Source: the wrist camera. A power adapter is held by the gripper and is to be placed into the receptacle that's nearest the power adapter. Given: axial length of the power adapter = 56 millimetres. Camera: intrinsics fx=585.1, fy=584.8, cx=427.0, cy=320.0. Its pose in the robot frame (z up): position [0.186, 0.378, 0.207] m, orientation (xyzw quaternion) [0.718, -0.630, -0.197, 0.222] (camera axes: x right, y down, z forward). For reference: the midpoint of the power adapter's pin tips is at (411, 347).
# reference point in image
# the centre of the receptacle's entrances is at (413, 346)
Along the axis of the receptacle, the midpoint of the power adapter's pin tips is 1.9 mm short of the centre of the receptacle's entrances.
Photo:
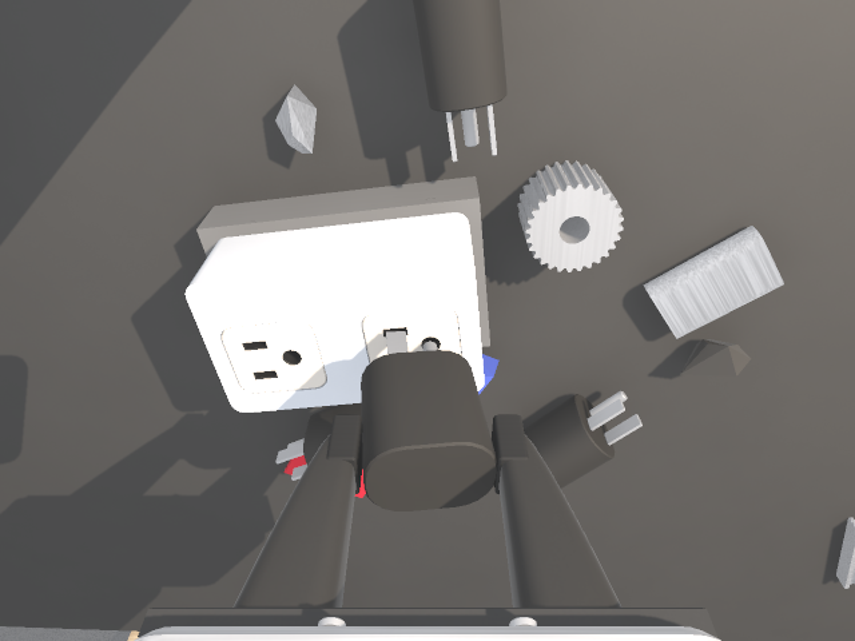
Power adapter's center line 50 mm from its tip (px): (429, 462)
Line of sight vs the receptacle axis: 37°
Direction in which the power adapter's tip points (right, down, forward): [-0.11, -0.56, 0.82]
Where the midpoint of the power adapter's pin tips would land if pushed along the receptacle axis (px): (412, 344)
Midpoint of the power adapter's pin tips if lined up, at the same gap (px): (413, 349)
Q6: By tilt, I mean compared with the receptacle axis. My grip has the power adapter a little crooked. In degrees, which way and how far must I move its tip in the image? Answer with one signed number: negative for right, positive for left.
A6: -7°
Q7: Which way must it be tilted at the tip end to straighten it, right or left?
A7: right
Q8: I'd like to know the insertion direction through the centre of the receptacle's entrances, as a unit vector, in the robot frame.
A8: [0.00, 0.00, -1.00]
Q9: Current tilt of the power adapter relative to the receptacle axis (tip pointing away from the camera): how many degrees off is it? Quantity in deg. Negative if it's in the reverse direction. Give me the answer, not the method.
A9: 1
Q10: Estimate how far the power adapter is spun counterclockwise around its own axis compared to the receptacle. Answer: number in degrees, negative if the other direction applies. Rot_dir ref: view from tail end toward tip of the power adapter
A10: -7
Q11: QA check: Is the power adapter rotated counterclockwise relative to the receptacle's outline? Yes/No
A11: No
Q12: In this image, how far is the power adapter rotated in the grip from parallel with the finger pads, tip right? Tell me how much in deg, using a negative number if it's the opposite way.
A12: -6
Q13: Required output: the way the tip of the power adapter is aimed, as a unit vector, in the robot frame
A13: [-0.02, 0.11, -0.99]
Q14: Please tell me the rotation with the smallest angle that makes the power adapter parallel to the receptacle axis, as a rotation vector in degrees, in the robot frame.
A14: [-6, -1, 0]
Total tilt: 7°
